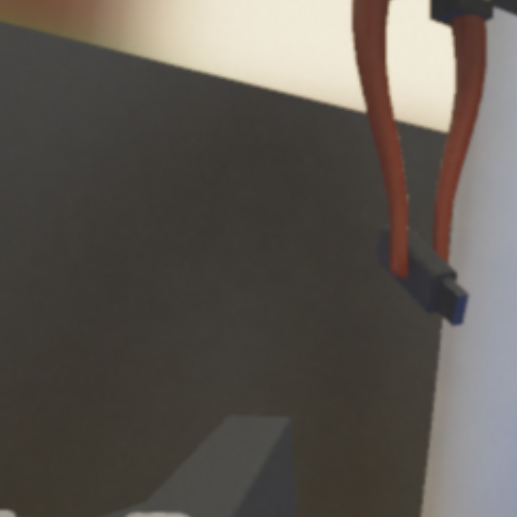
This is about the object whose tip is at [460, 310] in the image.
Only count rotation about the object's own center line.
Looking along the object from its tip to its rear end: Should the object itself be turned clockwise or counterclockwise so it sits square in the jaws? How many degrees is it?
15 deg clockwise

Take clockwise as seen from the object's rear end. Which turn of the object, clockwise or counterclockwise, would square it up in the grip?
Counterclockwise
